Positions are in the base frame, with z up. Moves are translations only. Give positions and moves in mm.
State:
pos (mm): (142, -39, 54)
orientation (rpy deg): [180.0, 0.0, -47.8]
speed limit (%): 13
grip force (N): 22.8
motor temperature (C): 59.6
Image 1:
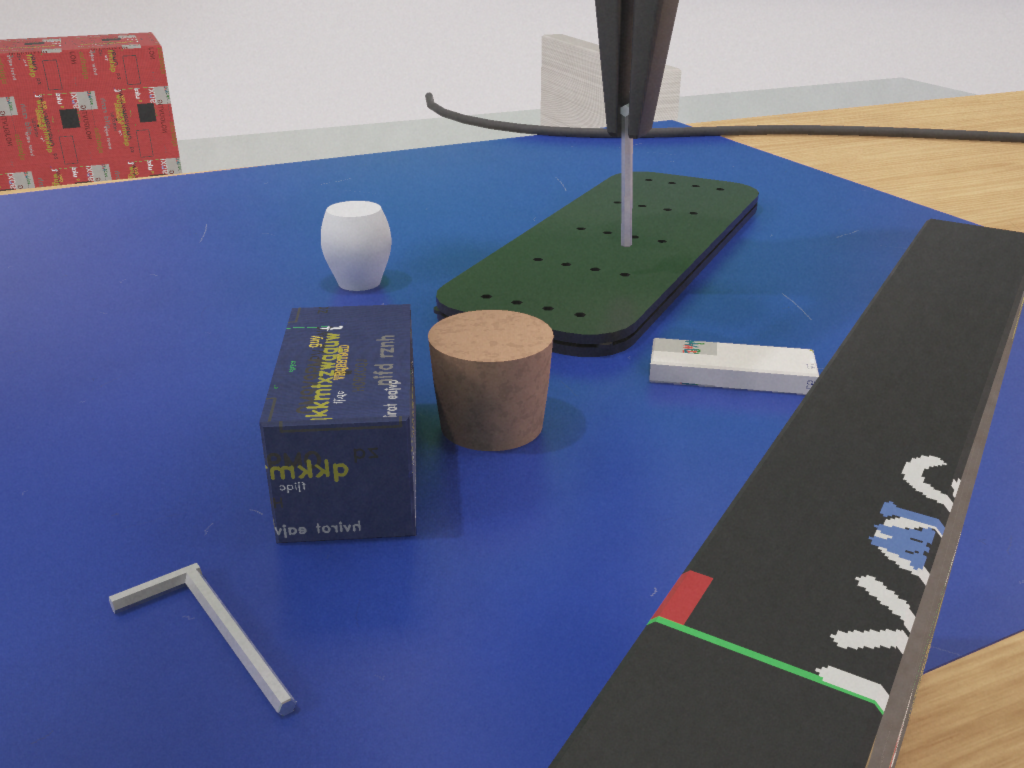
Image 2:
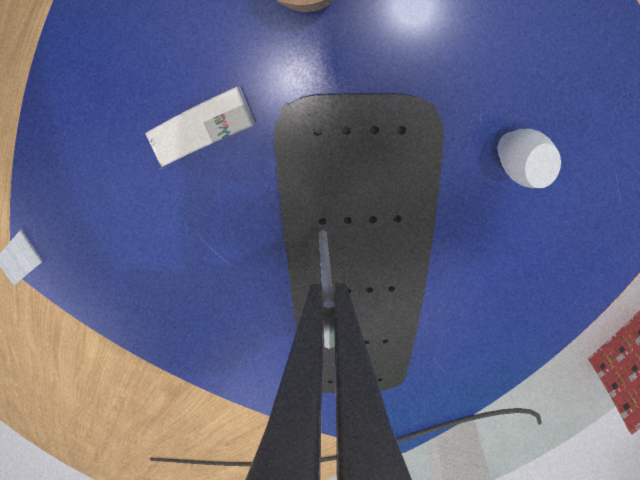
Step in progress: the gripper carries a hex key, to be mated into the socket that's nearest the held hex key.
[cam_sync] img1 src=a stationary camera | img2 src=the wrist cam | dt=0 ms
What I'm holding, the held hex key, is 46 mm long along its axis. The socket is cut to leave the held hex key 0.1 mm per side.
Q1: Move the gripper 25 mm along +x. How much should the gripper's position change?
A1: (25, 0, 0)
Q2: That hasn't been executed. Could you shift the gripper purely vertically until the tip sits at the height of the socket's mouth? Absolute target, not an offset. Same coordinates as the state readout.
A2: (142, -39, 44)
